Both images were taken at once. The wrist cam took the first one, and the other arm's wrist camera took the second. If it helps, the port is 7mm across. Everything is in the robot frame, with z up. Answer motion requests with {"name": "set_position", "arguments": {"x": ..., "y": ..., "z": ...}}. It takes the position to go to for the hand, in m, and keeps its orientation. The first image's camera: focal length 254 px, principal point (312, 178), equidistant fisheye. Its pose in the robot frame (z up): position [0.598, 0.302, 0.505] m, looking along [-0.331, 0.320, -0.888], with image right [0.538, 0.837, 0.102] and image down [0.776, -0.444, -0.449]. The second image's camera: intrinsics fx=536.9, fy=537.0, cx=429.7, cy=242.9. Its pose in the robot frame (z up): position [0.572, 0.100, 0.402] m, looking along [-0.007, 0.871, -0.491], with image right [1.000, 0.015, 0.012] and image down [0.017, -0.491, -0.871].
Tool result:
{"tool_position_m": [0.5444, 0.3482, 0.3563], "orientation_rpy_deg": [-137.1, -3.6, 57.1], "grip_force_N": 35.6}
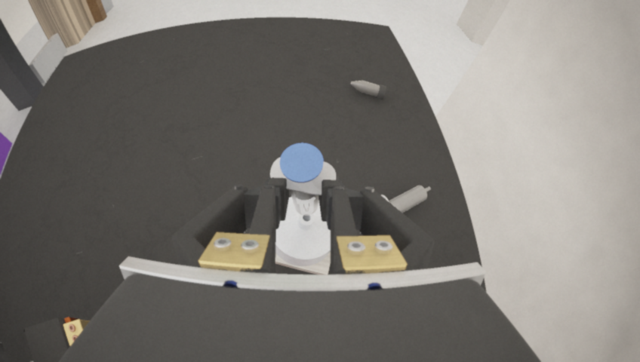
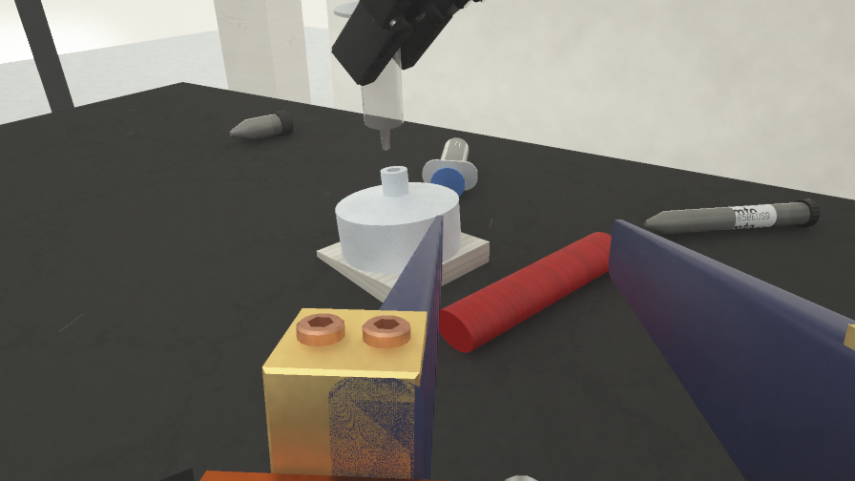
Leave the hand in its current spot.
{"name": "set_position", "arguments": {"x": 0.5444, "y": 0.3482, "z": 0.3563}}
